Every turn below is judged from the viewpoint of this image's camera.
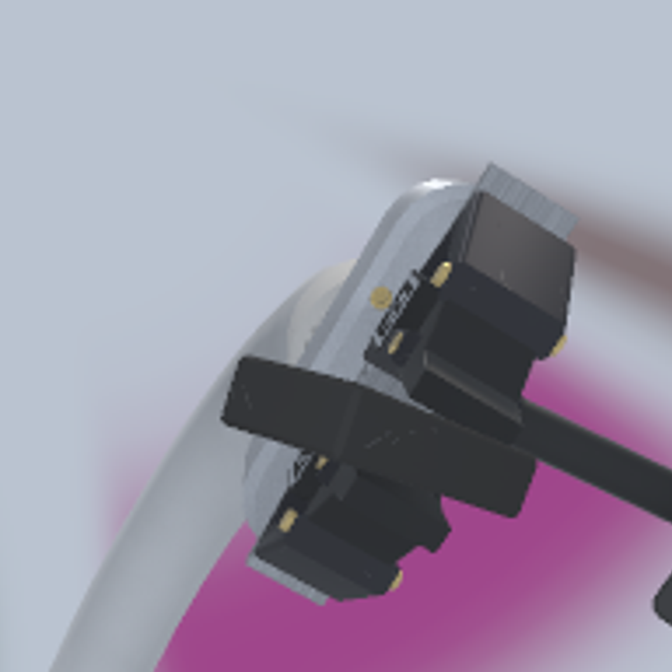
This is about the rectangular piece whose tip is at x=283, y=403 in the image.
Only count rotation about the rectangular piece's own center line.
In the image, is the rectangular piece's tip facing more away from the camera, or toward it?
toward

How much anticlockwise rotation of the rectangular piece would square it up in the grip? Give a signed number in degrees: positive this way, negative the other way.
-18

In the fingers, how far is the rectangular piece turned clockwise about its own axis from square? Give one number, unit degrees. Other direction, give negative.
-18
